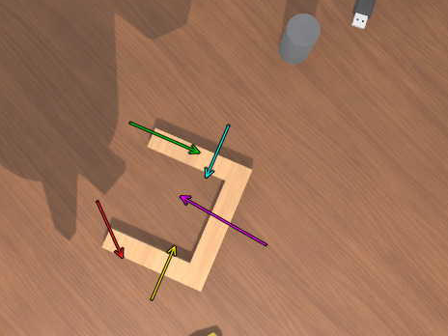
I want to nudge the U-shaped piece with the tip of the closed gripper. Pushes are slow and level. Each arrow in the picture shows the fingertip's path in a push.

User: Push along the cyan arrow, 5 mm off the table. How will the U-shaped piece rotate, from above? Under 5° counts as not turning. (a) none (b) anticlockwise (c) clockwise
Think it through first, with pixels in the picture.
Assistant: The push goes from (228, 125) to (206, 176).
In the picture, it goes mostly down.
The center of mass is at (189, 213).
The push's line passes through the center of mass.
Pushing down, through the center of mass, slides it with almost no turn.
Answer: a
